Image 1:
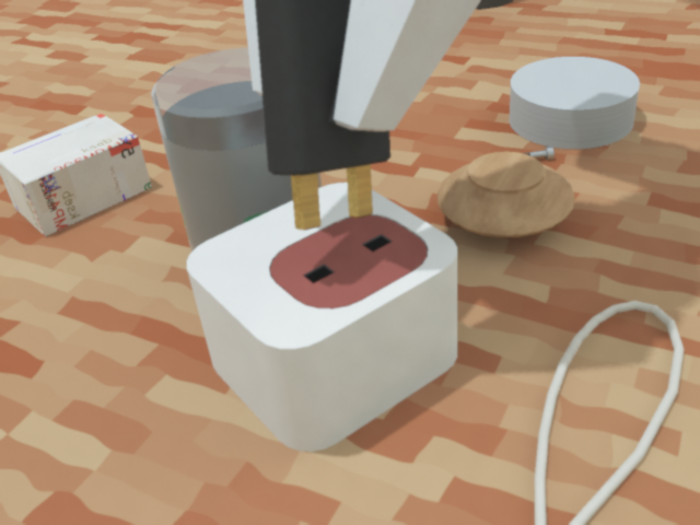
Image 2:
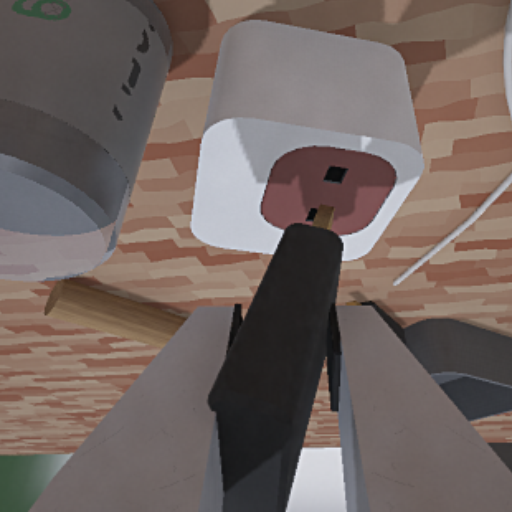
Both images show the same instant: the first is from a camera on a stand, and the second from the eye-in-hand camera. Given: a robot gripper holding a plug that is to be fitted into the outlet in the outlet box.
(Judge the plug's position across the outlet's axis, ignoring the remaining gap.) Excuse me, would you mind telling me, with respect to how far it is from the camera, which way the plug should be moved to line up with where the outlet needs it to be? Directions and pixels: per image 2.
Nearer the camera

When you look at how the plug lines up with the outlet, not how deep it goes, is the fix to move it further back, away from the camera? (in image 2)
No

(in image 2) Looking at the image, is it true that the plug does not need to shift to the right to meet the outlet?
No

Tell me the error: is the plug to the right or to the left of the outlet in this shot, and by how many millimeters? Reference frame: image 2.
To the left, 1 millimeter

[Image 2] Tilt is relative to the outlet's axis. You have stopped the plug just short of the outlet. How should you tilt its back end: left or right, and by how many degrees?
Right, 13°

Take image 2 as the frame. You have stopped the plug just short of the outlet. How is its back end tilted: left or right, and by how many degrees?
Left, 13°

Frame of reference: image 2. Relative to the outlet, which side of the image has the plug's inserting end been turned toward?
Right

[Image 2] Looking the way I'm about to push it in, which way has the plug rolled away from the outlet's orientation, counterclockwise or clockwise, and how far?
Counterclockwise, 12°.

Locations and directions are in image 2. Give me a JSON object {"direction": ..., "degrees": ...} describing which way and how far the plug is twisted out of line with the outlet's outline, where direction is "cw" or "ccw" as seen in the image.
{"direction": "ccw", "degrees": 12}

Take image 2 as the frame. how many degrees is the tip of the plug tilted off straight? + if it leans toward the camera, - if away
-21°

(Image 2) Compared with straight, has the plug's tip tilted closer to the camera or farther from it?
Farther from the camera.
